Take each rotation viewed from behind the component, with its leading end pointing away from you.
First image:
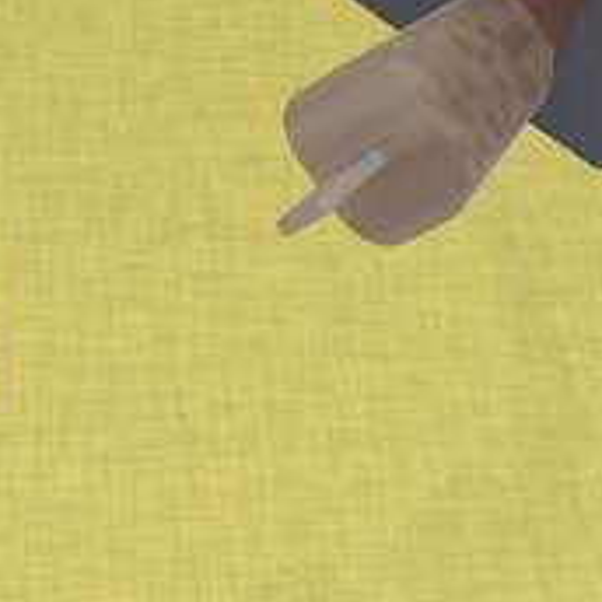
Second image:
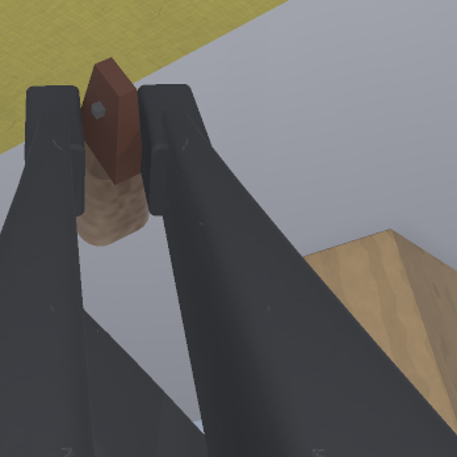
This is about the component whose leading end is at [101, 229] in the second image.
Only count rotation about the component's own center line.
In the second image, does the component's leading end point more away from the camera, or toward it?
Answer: Away
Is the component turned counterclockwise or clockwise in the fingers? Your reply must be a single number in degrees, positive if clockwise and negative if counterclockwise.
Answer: -27
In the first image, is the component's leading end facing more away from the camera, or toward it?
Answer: Toward
